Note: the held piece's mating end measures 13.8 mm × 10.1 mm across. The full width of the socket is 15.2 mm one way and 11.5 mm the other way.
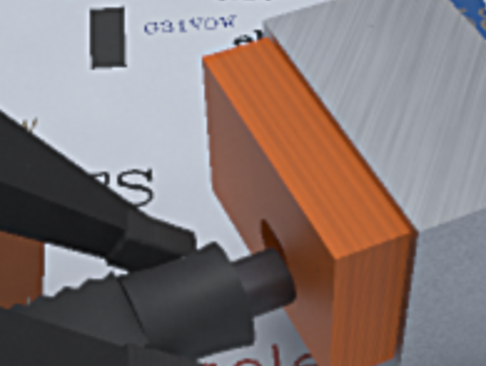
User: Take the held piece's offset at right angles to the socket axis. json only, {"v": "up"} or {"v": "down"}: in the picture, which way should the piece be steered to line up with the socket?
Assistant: {"v": "up"}
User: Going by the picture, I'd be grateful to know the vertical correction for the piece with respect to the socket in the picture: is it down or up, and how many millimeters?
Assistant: Up, 6 mm
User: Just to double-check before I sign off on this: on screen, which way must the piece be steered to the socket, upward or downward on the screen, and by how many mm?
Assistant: Upward, 6 mm
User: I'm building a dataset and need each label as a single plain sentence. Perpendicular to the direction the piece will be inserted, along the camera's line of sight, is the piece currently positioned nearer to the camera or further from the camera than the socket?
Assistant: It is positioned nearer to the camera.
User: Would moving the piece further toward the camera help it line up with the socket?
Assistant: No
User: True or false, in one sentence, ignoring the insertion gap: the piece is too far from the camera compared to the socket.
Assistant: False, it is not too far from the camera.
